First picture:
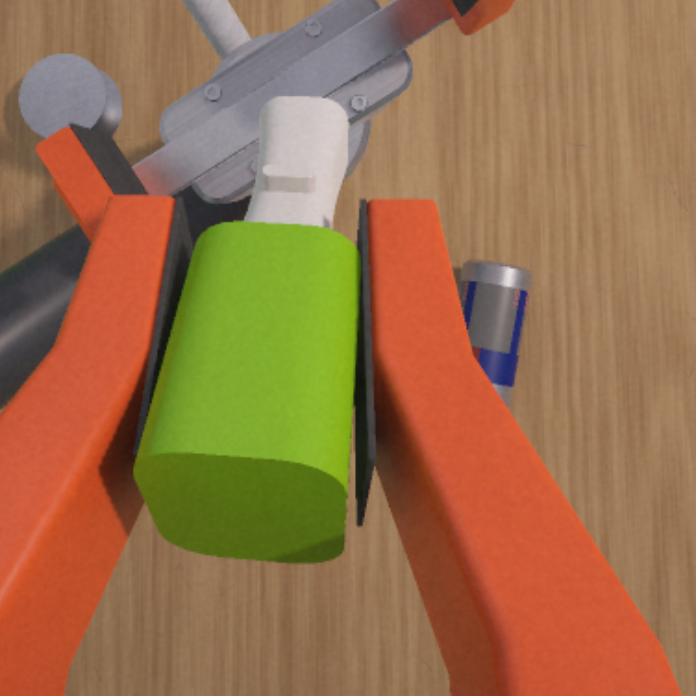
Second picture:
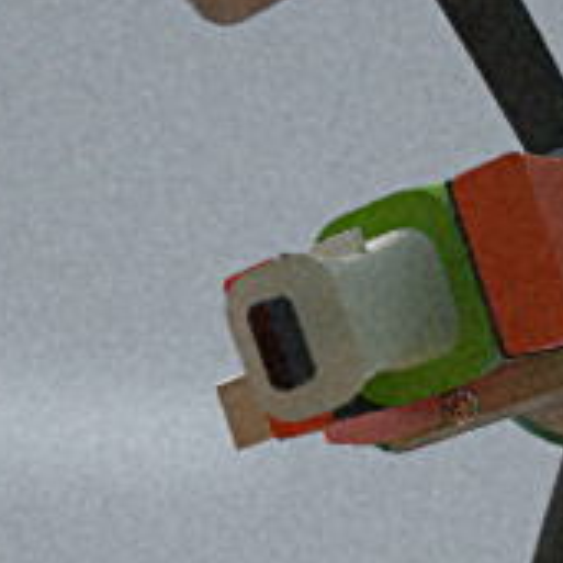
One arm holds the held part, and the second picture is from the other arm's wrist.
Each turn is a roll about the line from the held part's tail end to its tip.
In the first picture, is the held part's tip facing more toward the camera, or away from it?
Away
